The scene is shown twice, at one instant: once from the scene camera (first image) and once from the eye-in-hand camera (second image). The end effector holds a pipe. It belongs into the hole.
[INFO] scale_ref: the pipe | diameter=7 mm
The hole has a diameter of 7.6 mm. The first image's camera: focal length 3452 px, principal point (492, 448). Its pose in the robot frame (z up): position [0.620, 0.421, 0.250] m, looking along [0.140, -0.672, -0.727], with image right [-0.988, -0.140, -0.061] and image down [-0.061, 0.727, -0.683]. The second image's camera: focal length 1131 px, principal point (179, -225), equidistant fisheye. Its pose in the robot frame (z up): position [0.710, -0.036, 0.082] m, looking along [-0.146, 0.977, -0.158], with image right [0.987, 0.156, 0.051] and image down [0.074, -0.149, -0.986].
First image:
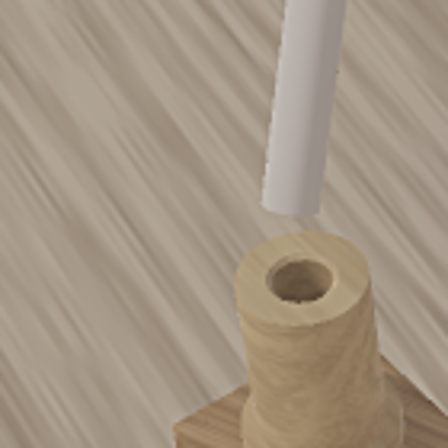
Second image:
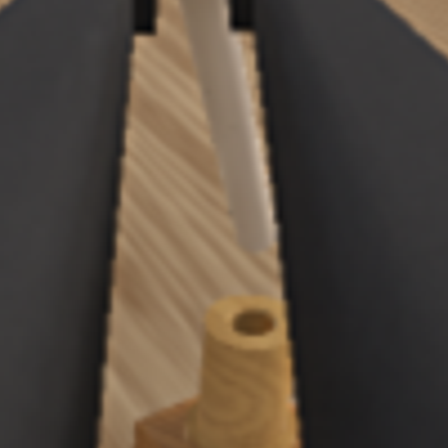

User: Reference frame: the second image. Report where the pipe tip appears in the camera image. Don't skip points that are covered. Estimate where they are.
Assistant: (255, 235)
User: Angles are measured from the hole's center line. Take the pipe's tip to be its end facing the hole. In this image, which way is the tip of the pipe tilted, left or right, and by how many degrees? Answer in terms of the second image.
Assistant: Right, 9 degrees
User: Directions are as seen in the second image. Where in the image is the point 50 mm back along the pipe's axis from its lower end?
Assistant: (217, 54)
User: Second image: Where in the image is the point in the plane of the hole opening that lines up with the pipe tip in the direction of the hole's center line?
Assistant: (248, 307)
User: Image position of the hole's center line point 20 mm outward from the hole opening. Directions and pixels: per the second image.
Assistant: (261, 226)
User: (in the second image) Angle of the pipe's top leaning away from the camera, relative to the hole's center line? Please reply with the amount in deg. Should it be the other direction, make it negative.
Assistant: -28
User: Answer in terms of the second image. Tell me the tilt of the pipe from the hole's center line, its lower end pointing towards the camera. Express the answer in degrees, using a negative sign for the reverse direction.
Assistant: -28
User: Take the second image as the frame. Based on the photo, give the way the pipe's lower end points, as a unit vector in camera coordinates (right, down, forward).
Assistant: [0.16, 0.80, 0.58]
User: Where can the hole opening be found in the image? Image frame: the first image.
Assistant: (302, 277)
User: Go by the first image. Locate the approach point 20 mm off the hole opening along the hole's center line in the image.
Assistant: (284, 154)
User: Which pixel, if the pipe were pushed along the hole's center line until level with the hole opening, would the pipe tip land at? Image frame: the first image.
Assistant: (304, 301)
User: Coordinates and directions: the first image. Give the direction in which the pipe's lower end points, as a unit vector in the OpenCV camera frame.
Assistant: [-0.14, 0.93, 0.33]
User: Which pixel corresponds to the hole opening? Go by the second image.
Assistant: (252, 321)
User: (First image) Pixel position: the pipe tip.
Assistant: (290, 207)
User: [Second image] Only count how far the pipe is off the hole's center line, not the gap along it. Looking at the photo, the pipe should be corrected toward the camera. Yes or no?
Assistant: Yes
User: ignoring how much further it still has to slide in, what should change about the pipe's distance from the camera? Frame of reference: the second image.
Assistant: make it closer
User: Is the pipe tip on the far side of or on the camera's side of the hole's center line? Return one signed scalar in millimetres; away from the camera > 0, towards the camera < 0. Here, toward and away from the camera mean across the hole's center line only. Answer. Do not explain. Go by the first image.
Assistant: -4.2
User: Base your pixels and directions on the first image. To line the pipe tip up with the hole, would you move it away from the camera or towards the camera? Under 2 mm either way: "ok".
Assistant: Away
